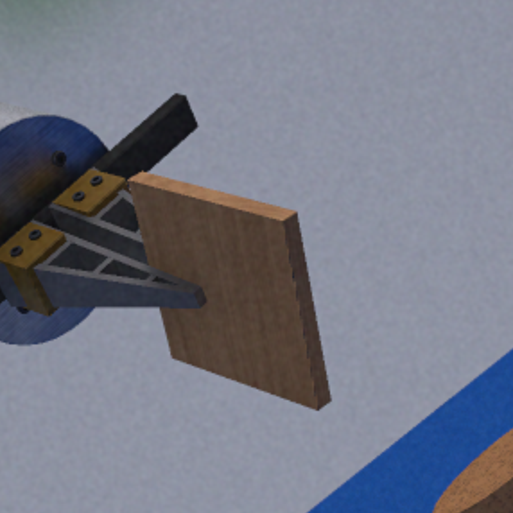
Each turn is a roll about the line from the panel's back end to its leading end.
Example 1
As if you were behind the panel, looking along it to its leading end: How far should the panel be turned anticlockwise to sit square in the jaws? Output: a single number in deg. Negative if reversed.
-12
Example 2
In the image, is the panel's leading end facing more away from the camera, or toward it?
Toward
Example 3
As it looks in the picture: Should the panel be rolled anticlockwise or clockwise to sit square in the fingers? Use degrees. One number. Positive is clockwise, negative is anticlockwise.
-12
